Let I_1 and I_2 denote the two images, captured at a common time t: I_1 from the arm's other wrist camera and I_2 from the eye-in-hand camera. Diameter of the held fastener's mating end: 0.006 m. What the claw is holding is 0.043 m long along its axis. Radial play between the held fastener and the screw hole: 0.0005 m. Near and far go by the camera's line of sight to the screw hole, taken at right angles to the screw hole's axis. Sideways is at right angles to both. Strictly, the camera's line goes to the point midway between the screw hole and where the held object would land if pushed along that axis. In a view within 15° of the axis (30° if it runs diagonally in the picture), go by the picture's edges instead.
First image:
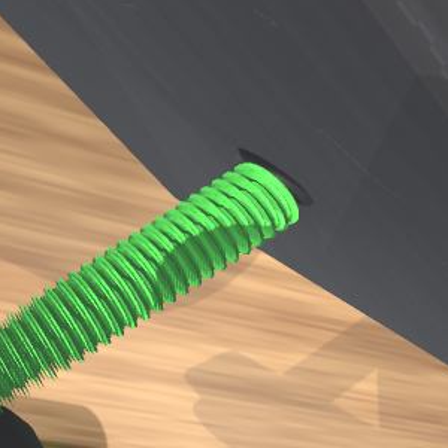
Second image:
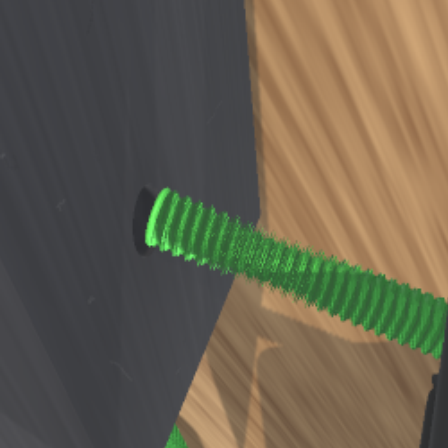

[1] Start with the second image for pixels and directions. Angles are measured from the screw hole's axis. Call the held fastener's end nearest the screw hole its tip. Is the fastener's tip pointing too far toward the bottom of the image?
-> No
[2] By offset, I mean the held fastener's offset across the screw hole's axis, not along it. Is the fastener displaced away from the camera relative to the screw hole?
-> No
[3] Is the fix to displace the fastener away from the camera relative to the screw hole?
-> Yes
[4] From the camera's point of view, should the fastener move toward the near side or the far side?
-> Toward the far side.
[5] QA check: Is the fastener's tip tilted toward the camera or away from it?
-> The tip is tilted 12° toward the camera.
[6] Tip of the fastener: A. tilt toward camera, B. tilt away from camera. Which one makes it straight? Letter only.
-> B
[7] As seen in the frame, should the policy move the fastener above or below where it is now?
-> Below
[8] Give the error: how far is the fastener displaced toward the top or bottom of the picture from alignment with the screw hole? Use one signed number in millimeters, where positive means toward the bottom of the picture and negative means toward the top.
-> -0.6 mm
